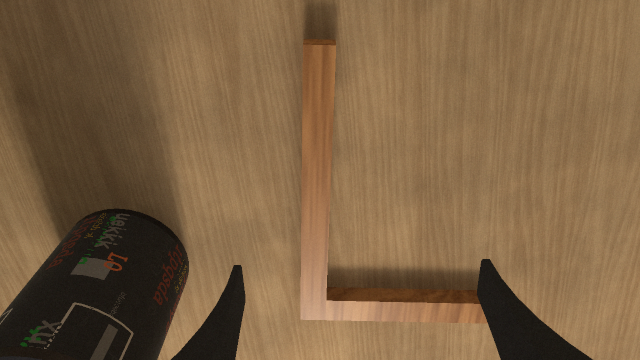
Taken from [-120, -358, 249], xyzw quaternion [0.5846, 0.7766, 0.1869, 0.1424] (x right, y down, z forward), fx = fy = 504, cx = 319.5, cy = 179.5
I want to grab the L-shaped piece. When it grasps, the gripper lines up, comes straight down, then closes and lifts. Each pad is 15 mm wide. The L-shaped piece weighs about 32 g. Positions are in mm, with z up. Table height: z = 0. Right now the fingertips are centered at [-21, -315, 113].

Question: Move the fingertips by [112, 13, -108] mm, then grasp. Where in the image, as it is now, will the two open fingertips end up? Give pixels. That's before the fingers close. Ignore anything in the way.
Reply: [250, 313] and [376, 310]

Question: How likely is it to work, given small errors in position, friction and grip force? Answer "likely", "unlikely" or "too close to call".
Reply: unlikely
